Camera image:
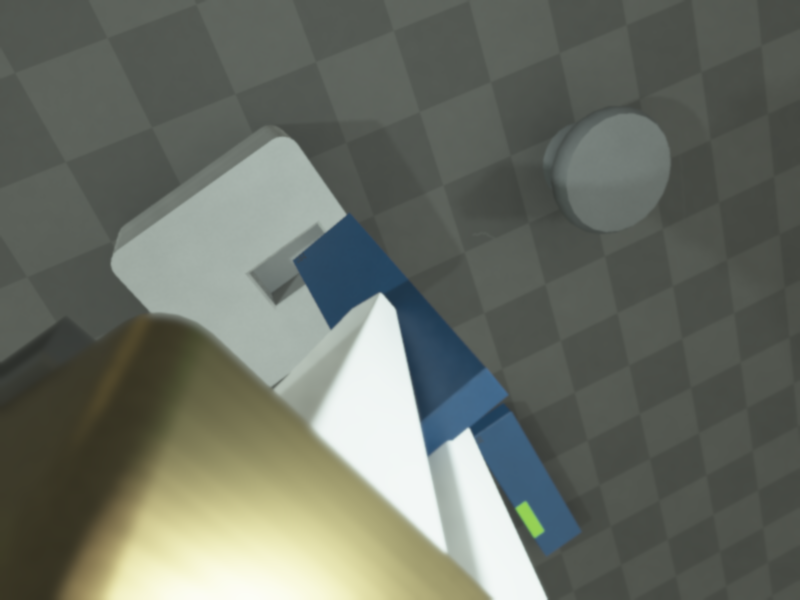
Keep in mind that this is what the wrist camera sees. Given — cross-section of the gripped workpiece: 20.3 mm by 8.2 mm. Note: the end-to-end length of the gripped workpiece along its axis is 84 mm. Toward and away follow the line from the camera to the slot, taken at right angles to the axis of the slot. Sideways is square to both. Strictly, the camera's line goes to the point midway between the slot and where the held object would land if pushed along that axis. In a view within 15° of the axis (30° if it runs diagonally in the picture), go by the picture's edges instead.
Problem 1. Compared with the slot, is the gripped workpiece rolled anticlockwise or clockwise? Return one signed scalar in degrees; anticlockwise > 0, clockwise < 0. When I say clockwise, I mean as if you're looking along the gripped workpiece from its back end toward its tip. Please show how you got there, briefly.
Across its tip, its midline runs from (301, 269) to (357, 222)
Matched to the slot, that would run from (299, 267) to (359, 224)
So it's rolled about 5° anticlockwise
=> 5

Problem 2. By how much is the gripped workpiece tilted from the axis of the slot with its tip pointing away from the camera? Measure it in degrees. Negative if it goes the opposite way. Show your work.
If it were straight, the gripped workpiece would be seen about 20° from end-on
It's seen about 26° from end-on
Its back end leans 26 - 20 = 6° further from the camera, so its tip points nearer to the camera
=> -6

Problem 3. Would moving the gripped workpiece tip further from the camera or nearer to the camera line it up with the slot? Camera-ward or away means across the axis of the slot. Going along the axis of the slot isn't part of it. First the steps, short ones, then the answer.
Tip at (329, 246), slot at (296, 266)
Gap along the axis ≈ 26.5 mm
Pushed straight in, it lands at (312, 222)
Its miss has a component of 29.9 px nearer to the camera
Scale that way ≈ 3.04 px/mm
Offset = 29.9 / 3.04 = 9.8 mm
=> Further

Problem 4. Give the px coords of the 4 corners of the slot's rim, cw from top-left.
(249, 274), (318, 224), (342, 258), (276, 306)

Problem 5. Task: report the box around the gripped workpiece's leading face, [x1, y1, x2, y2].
[292, 211, 366, 279]

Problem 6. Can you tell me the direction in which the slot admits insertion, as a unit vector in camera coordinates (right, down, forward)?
[-0.29, -0.33, 0.90]

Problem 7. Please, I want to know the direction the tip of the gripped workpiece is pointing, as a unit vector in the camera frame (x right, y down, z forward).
[-0.33, -0.41, 0.85]

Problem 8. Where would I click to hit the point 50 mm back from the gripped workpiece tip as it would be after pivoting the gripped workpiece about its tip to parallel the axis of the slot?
(378, 312)
